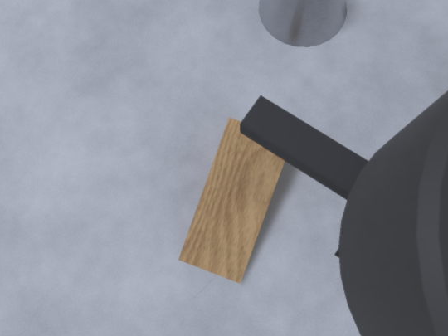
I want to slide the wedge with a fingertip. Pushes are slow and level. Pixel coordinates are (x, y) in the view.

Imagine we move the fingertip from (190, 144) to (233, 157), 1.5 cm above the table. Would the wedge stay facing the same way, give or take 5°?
No
